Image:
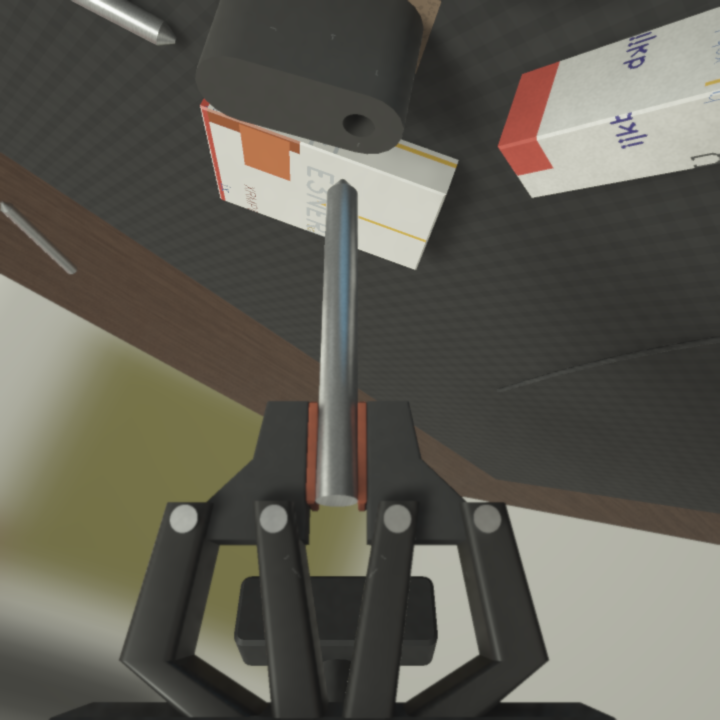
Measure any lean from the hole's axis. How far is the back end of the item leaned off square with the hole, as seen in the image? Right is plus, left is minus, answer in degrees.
9°
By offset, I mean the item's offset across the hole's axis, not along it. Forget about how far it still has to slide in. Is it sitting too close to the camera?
No
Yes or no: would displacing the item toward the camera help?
Yes
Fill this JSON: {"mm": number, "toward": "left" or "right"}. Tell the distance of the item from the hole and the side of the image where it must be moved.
{"mm": 0.7, "toward": "right"}
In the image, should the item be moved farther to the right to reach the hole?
Yes
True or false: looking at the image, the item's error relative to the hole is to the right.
False
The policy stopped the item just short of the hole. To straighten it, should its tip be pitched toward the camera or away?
Its tip should be pitched toward the camera.
